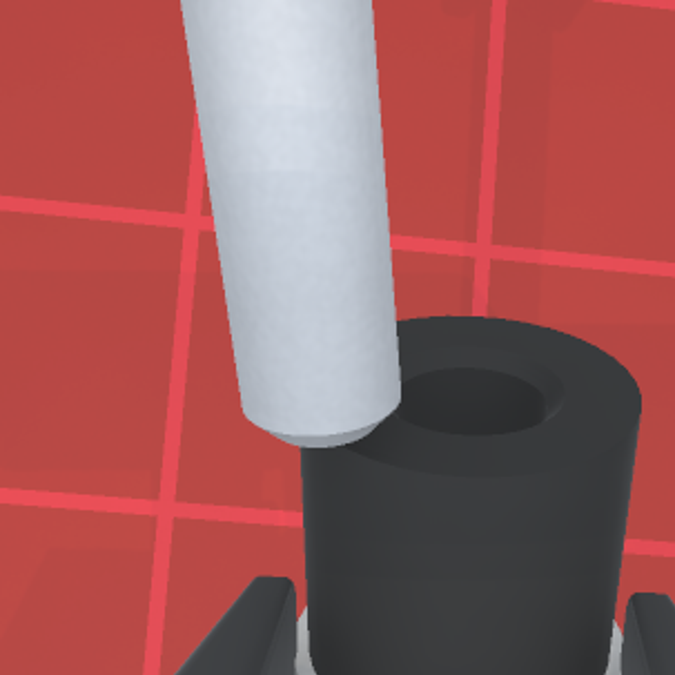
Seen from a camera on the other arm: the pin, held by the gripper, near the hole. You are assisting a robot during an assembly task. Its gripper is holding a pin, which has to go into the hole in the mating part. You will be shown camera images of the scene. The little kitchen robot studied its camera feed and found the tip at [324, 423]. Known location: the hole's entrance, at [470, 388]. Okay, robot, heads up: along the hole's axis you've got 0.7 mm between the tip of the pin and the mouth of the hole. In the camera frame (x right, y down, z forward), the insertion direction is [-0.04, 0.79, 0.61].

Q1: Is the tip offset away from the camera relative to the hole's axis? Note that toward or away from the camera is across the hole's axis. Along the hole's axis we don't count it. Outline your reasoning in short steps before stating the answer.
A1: Tip at [324, 423], hole at [470, 388]
Gap along the axis ≈ 0.7 mm
Pushed straight in, it lands at [325, 431]
Its miss has a component of 45.3 px toward the camera
Scale that way ≈ 6.13 px/mm
Offset = 45.3 / 6.13 = 7.4 mm
Final answer: No

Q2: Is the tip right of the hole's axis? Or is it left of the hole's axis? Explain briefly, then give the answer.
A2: Tip at [324, 423], hole at [470, 388]
Gap along the axis ≈ 0.7 mm
Pushed straight in, it lands at [325, 431]
Its miss has a component of 144.9 px left
Scale that way ≈ 12.81 px/mm
Offset = 144.9 / 12.81 = 11.3 mm
Final answer: Left

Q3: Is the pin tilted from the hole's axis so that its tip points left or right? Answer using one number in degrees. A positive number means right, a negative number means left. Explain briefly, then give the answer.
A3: Tip at [324, 423]
20 mm back along its center line: [294, 152]
If it were straight, that would be at [316, 155]
The difference has a component of 23.0 px left
At about 15.11 px/mm, that's 23.0 / 15.11 = 1.5 mm
Its back end leans asin(1.5 / 20) = 4° that way, so its tip points right
Final answer: +4
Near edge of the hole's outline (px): [473, 427]
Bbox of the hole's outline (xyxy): [392, 353, 548, 427]
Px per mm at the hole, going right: 12.4
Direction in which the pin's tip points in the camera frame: [0.03, 0.81, 0.59]
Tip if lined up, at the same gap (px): [470, 380]
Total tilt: 5°
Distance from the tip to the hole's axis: 13.5 mm
